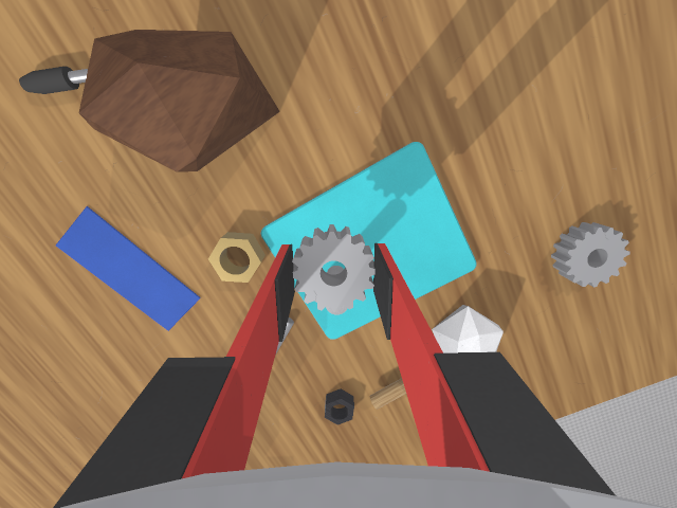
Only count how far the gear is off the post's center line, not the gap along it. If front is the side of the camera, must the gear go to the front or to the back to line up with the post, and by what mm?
To the back, 22 mm.

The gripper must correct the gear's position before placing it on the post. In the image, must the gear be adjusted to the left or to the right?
To the right
